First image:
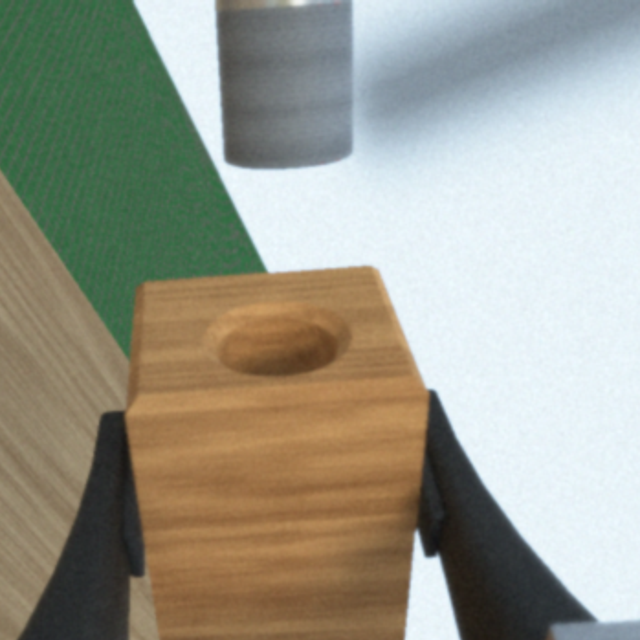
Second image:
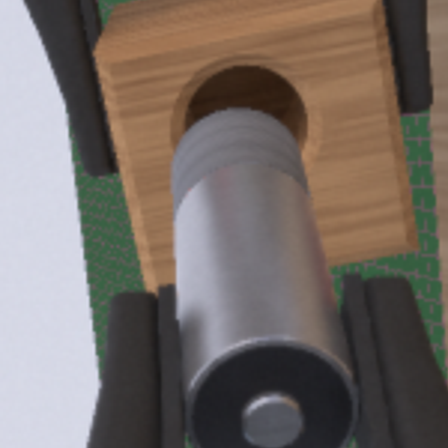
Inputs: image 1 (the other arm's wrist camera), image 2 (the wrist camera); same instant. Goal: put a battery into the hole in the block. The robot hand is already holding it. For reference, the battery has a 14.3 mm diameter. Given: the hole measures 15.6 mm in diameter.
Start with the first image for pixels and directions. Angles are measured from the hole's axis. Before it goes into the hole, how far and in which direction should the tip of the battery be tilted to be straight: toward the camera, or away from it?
11° away from the camera
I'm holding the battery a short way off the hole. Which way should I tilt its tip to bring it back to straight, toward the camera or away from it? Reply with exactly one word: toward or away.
away
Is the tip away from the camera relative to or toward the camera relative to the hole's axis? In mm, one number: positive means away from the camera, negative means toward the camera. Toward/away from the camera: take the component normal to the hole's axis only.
0
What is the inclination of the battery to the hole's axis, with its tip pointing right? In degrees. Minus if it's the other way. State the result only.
1
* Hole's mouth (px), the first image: (276, 336)
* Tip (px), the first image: (287, 159)
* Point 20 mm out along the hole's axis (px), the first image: (272, 183)
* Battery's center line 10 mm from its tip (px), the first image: (285, 61)
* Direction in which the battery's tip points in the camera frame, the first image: [0.07, 0.89, 0.45]
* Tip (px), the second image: (236, 169)
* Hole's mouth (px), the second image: (246, 130)
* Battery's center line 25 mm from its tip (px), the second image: (251, 273)
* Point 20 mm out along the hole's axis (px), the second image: (251, 164)
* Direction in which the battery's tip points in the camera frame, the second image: [-0.01, -0.52, 0.86]
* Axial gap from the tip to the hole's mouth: 23 mm
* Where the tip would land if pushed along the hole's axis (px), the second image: (232, 129)
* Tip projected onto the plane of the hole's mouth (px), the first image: (290, 337)
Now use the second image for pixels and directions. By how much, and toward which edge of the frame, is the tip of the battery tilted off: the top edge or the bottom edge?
11° toward the top edge
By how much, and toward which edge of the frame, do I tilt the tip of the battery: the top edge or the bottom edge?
11° toward the bottom edge
